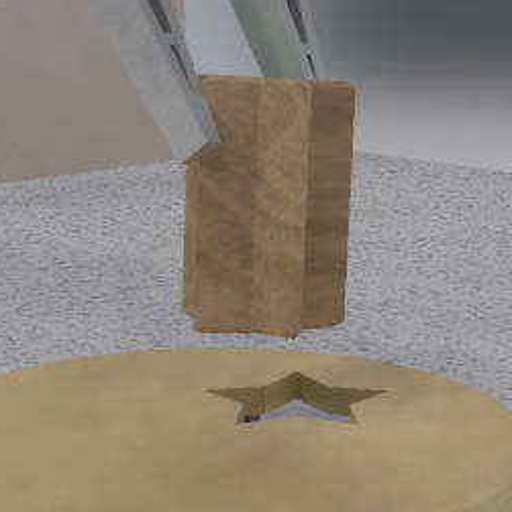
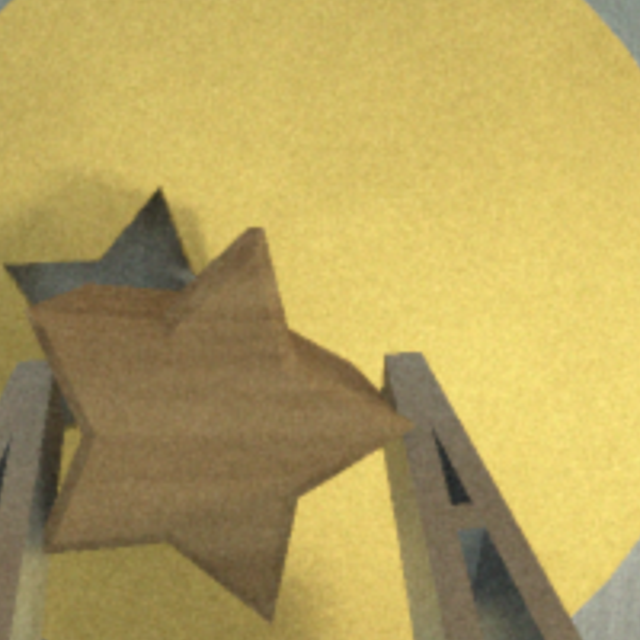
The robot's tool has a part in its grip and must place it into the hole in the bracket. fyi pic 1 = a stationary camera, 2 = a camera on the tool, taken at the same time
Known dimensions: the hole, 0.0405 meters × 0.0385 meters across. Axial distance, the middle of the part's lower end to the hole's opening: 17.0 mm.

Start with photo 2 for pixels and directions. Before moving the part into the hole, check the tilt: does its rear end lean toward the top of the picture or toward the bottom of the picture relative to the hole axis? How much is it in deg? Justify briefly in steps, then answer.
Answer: Leading end at (206, 364)
50 mm back along its center line: (201, 433)
If it were straight, that would be at (256, 409)
The difference has a component of 23.7 px toward the bottom of the picture
At about 11.76 px/mm, that's 23.7 / 11.76 = 2.0 mm
Its rear end leans asin(2.0 / 50) = 2° that way, so its leading end points toward the top of the picture
So: 2° down

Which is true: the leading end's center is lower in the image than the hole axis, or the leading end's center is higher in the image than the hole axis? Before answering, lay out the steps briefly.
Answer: Leading end at (206, 364), hole at (137, 333)
Gap along the axis ≈ 17.0 mm
Pushed straight in, it lands at (196, 355)
Its miss has a component of 22.1 px toward the bottom of the picture
Scale that way ≈ 7.08 px/mm
Offset = 22.1 / 7.08 = 3.1 mm
So: Lower

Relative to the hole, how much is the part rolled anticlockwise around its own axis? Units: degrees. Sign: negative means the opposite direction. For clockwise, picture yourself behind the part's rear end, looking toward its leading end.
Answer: -8
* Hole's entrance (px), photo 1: (296, 399)
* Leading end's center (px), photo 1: (258, 326)
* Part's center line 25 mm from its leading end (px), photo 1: (262, 206)
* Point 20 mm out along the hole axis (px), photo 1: (297, 308)
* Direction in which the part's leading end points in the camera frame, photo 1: [-0.05, 0.98, 0.17]
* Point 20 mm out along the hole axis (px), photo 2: (140, 341)
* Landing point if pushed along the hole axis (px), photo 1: (258, 404)
